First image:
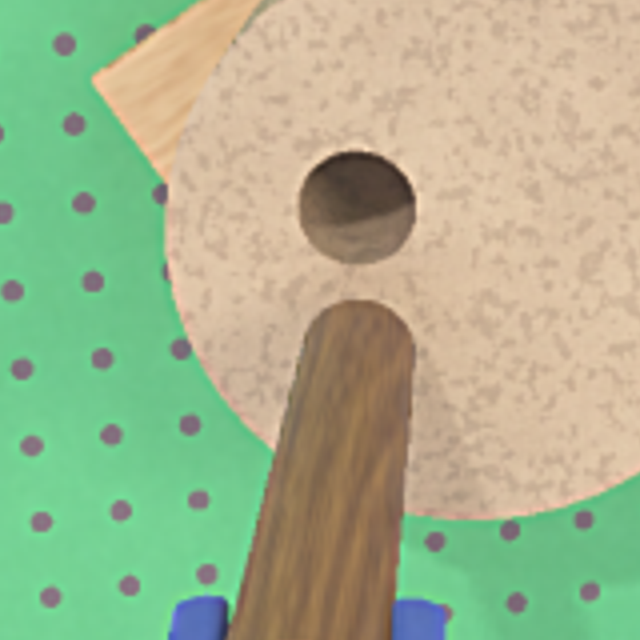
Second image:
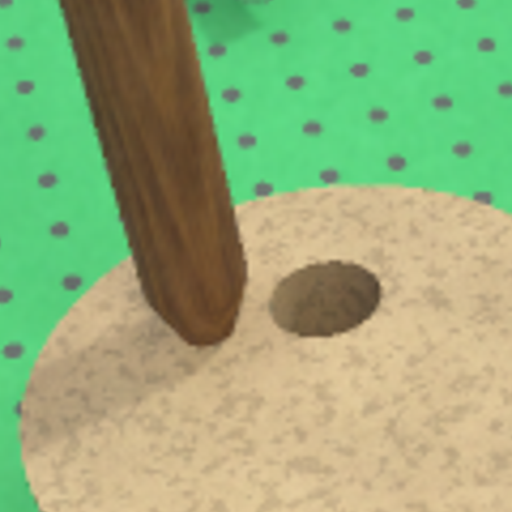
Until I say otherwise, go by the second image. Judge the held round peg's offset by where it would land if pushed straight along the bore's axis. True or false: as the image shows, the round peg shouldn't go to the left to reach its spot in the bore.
True
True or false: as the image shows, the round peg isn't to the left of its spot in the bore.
False
